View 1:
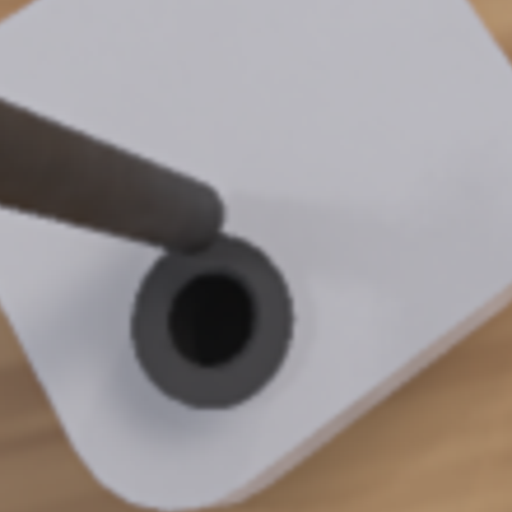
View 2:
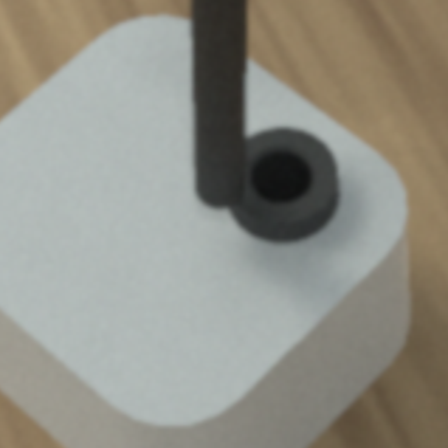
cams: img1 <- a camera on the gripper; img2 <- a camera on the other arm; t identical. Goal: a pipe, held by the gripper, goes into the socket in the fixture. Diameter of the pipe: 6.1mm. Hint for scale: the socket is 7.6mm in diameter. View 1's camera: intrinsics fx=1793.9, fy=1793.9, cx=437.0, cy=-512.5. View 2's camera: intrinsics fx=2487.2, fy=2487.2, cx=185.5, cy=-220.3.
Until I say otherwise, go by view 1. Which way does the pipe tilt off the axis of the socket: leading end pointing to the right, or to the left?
right
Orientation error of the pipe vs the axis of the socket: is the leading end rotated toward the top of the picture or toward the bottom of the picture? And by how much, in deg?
2.4° up
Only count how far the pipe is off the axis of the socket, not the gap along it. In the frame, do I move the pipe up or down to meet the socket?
down
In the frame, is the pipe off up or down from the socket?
up
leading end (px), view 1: [191, 217]
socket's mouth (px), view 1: [210, 318]
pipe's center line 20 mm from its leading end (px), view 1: [125, 195]
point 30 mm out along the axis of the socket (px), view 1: [164, 283]
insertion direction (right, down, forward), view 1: [0.00, 0.49, 0.87]
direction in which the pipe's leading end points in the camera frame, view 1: [0.13, 0.45, 0.89]
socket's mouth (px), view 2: [281, 174]
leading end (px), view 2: [219, 186]
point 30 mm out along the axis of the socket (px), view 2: [267, 22]
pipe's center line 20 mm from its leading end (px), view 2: [219, 105]
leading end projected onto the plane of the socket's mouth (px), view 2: [221, 200]
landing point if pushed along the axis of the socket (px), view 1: [195, 221]
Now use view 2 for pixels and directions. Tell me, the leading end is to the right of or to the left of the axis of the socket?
left
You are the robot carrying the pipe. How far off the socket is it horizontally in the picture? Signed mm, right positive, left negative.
-7.5 mm
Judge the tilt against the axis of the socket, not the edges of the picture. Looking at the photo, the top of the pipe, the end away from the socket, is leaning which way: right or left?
right
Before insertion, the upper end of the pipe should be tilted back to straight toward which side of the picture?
Left
